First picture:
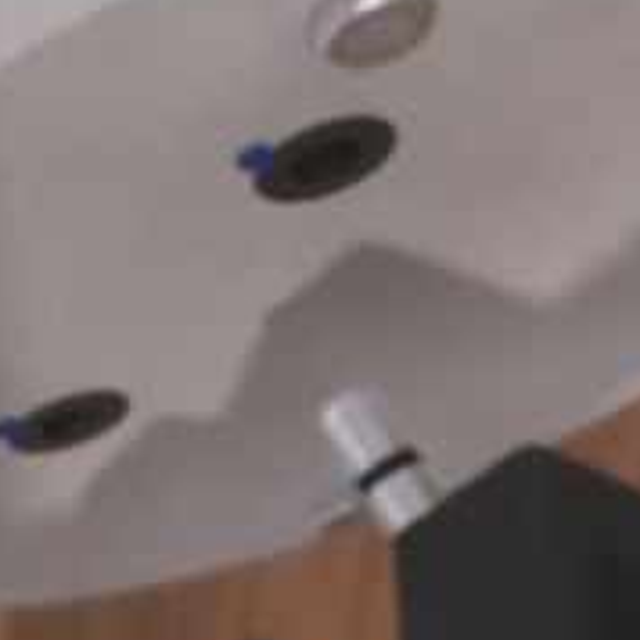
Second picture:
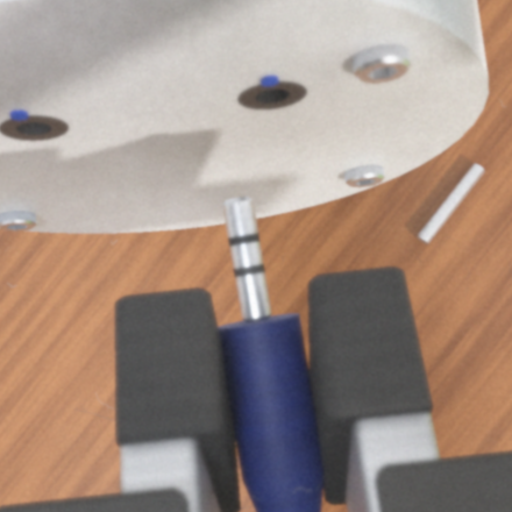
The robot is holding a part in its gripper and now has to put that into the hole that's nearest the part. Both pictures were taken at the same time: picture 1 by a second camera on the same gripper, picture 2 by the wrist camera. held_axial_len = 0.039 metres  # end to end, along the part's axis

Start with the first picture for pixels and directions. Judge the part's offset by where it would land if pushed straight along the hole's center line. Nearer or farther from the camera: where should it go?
nearer
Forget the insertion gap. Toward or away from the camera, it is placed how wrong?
Too far away from the camera
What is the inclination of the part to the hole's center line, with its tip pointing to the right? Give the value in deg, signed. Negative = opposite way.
-10
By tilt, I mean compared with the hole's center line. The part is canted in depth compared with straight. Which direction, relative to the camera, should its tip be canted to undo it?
Away from the camera
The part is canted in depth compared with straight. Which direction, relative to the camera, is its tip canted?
Toward the camera
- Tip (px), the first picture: (342, 398)
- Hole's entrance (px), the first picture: (325, 159)
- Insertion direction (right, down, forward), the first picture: [-0.37, -0.90, 0.22]
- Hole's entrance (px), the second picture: (272, 95)
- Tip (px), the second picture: (236, 198)
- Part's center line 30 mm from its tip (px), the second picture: (280, 457)
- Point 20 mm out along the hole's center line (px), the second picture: (292, 267)
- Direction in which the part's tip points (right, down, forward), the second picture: [-0.17, -0.98, -0.08]
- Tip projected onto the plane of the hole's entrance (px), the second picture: (226, 102)
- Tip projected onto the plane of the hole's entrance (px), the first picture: (269, 215)
